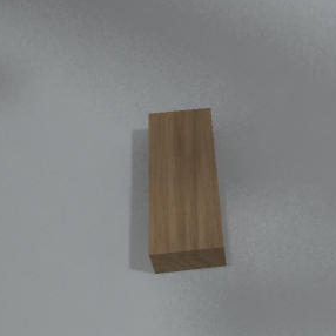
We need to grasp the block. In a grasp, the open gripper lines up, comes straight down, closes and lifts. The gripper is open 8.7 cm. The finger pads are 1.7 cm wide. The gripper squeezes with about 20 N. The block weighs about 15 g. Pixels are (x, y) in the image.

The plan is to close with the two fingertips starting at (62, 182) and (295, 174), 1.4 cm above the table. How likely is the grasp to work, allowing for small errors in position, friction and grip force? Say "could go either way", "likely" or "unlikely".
could go either way
